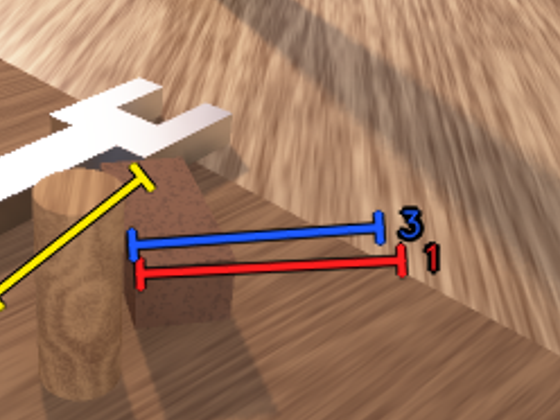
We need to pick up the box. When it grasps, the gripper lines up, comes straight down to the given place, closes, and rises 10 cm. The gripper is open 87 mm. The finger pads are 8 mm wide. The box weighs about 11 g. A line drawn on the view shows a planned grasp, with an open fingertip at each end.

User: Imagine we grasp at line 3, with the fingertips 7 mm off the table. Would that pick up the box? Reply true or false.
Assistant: false
